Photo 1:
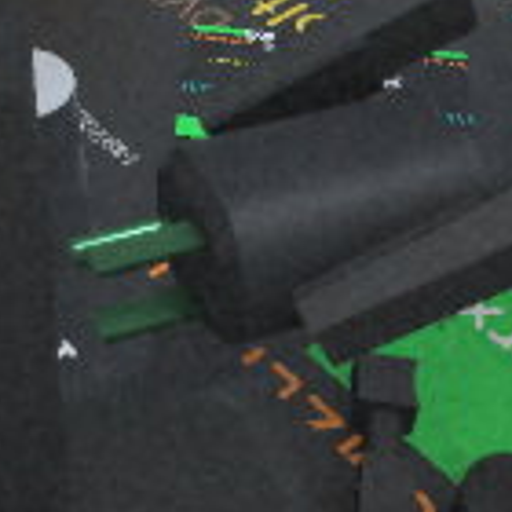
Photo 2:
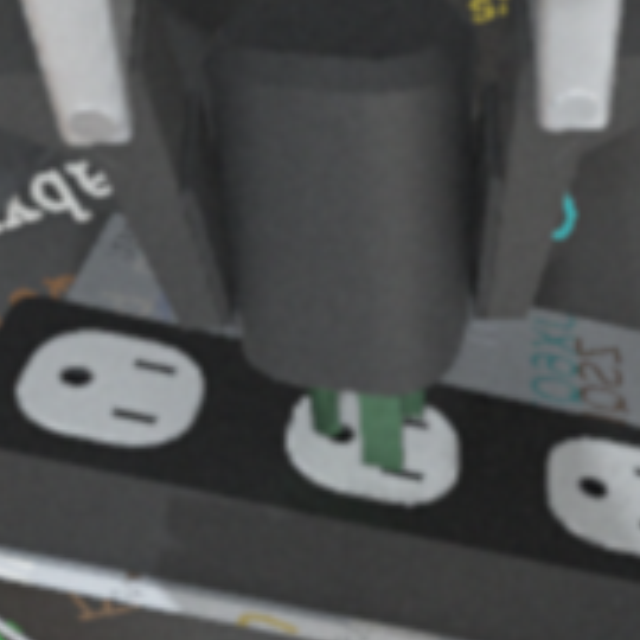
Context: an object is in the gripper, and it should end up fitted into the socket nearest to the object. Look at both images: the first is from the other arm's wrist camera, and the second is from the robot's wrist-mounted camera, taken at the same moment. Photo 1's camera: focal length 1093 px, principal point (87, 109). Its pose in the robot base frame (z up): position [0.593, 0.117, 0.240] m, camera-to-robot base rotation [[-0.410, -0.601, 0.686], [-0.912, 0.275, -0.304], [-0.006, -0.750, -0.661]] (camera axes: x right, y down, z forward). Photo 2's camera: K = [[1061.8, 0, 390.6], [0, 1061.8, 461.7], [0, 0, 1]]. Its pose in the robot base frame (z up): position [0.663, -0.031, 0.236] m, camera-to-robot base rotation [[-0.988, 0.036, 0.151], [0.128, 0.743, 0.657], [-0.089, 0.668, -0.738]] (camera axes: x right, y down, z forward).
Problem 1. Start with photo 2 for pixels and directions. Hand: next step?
Tilt the object's tail end 12.9° right, pivoting on its tip. Roll it 10.3° counterclockwise, as seen from its tail end. Shift the object 0.21 cm right and 0.52 cm away from the camera. Then push it straight in.
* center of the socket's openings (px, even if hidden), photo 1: (50, 311)
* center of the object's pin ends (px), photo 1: (81, 275)
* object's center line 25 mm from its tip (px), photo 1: (233, 236)
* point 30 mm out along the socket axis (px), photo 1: (244, 297)
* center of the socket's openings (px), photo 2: (374, 440)
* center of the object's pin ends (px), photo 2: (362, 435)
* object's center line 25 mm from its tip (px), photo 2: (355, 300)
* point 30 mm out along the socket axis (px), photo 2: (414, 288)
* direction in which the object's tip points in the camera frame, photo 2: [0.02, 0.74, 0.67]
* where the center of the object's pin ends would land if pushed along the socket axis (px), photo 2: (356, 458)
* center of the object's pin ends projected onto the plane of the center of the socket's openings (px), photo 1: (48, 278)
